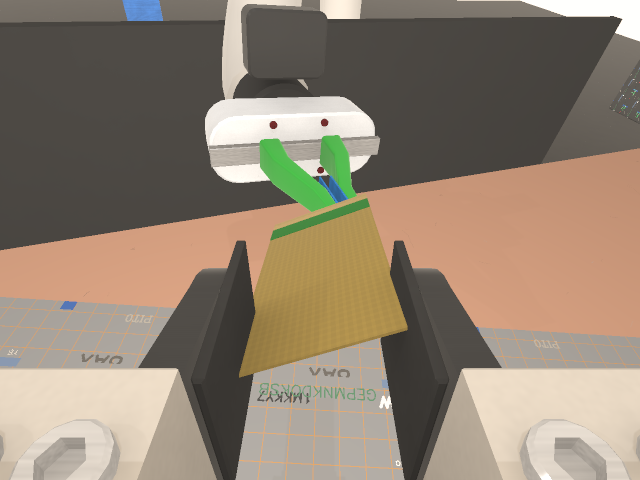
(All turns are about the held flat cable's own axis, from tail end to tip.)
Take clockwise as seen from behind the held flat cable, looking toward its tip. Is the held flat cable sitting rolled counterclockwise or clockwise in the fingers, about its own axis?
counterclockwise
